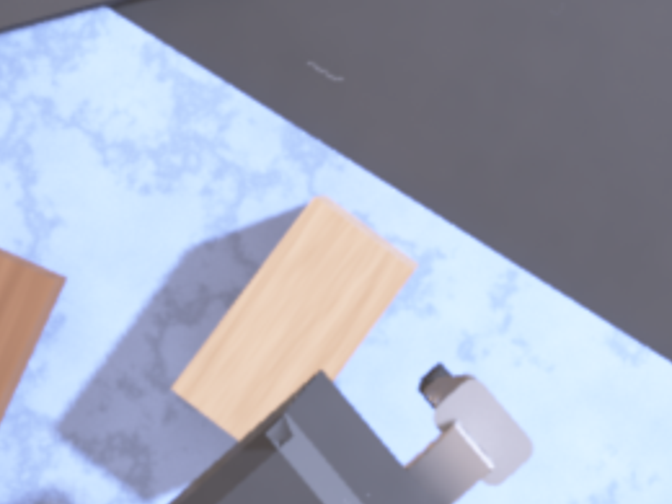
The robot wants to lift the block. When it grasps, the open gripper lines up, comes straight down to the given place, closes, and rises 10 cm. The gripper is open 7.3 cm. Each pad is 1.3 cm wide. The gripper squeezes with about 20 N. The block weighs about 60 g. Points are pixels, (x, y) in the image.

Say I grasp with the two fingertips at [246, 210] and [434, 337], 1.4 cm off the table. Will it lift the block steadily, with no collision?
Yes.
